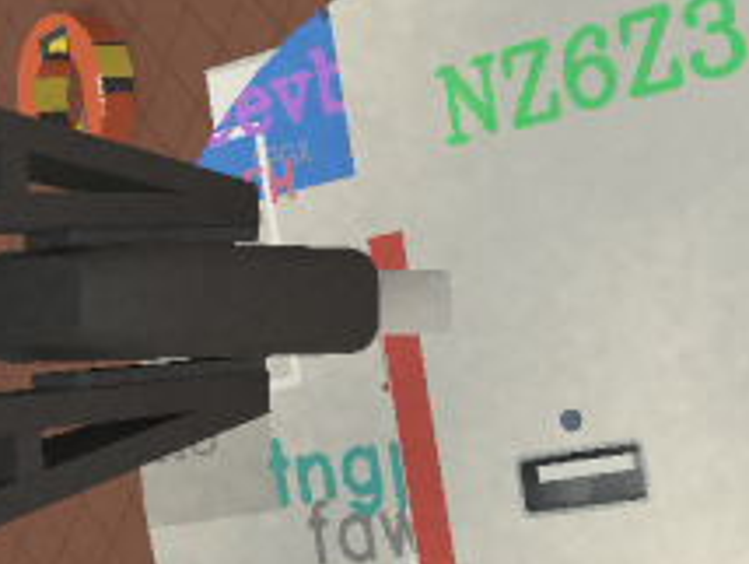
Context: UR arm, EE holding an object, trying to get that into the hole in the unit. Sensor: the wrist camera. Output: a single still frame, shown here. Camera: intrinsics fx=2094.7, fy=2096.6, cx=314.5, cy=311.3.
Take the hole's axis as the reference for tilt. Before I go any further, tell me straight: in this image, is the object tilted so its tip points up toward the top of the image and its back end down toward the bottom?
No
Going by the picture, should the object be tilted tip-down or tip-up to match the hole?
tip-up
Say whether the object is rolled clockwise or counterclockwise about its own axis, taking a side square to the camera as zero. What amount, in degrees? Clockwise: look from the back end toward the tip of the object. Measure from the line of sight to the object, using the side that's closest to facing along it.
3° counterclockwise
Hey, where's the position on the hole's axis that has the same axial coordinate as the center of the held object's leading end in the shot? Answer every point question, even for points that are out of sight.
(363, 523)
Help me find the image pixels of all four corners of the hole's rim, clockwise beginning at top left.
(518, 460), (638, 442), (648, 498), (527, 514)
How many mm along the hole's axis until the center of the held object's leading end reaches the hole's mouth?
32.9 mm
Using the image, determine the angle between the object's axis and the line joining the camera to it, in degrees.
35
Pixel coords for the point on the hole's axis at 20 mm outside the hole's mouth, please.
(457, 504)
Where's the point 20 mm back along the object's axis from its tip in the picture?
(212, 304)
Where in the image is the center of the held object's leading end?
(385, 304)
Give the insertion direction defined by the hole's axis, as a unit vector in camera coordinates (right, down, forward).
[0.60, -0.04, 0.80]
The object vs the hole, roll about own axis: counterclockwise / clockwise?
clockwise
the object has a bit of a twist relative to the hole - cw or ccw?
cw
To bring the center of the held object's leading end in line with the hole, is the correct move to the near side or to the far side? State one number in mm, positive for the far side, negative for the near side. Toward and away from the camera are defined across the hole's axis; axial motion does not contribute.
4.8
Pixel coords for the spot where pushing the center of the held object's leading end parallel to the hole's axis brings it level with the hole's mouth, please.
(603, 291)
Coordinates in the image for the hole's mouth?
(581, 479)
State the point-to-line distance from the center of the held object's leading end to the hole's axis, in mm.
16.7
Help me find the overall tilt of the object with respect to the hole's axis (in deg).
2
